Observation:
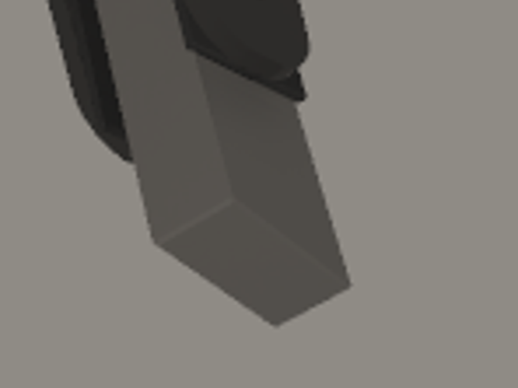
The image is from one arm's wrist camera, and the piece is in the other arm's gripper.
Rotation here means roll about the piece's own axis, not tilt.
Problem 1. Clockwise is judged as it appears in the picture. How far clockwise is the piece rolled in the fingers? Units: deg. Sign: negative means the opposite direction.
13
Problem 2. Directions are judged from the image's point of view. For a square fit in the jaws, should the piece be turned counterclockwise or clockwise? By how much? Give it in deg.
13 degrees counterclockwise
